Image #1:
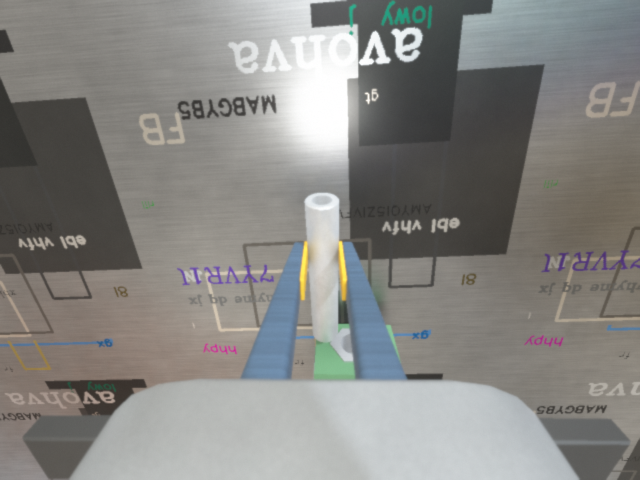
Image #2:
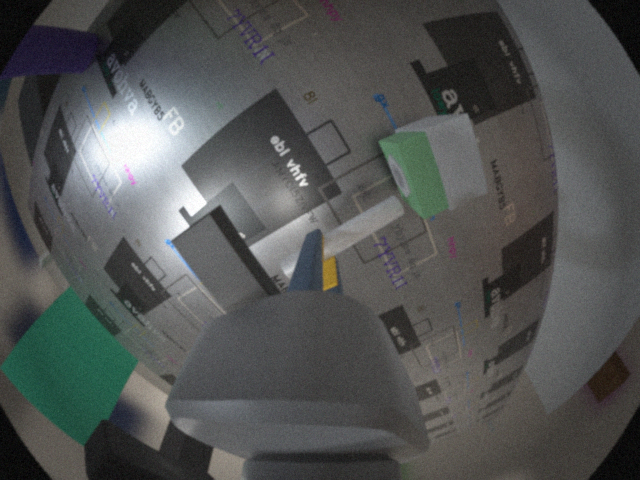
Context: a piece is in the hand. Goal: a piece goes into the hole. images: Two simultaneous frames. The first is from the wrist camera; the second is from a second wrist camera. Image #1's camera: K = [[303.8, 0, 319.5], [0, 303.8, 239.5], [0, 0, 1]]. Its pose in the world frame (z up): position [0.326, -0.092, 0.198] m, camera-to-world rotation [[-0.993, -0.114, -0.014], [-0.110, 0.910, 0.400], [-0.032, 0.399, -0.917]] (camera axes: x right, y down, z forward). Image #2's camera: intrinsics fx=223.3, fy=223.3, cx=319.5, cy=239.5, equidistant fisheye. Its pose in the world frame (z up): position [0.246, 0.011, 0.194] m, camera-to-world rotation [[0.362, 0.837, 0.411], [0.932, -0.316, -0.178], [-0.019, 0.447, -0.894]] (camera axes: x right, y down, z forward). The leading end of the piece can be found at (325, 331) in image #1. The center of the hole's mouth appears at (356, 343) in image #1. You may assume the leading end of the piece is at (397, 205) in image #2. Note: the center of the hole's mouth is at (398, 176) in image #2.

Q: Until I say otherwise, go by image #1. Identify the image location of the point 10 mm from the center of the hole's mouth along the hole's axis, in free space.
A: (356, 331)
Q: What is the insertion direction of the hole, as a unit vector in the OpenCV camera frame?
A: [0.00, 0.92, 0.40]
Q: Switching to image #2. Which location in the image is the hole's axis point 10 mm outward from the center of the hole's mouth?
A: (386, 181)
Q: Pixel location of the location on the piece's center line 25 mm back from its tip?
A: (370, 221)
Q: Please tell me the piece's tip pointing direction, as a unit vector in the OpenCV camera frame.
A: [0.86, -0.50, -0.05]
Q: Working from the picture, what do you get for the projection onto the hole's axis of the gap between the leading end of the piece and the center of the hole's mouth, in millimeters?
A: 8.4
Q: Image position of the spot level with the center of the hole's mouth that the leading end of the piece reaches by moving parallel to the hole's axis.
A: (407, 200)
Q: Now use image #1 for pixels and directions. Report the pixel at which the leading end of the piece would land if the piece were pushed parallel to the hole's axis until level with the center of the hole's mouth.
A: (325, 341)
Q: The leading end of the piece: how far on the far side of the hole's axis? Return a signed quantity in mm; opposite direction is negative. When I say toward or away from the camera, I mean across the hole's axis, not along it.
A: 0.3
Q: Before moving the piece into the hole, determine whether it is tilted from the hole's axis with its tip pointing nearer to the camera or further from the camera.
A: further
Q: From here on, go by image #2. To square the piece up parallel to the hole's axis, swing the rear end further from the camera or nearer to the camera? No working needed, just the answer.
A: further
